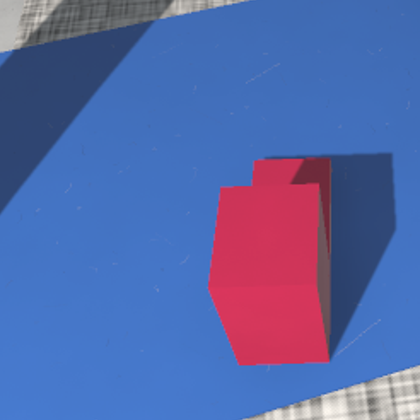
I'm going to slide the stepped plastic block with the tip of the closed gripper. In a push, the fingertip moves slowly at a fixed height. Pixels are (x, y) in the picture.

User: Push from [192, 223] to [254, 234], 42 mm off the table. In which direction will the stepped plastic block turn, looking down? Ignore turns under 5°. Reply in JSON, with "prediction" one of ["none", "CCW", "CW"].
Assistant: {"prediction": "CW"}
